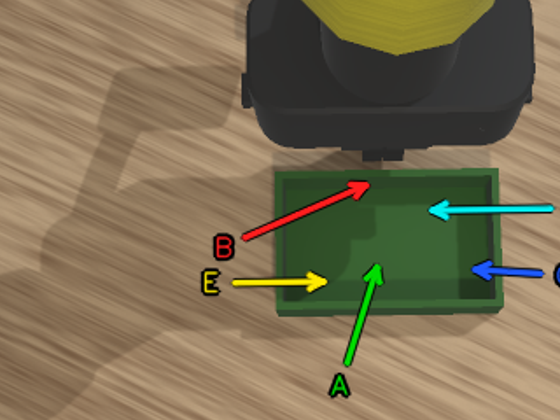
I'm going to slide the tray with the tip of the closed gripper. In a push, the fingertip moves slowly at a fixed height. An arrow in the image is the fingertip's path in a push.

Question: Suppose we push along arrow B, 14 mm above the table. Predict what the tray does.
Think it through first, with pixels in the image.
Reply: The push goes from (244, 237) to (365, 185).
In the image, it goes mostly right.
The center of mass is at (387, 245).
The push's line passes above the center of mass.
Pushing right, above the center of mass, turns it clockwise.
Answer: It slides, and turns clockwise by about 25° (seen from above).
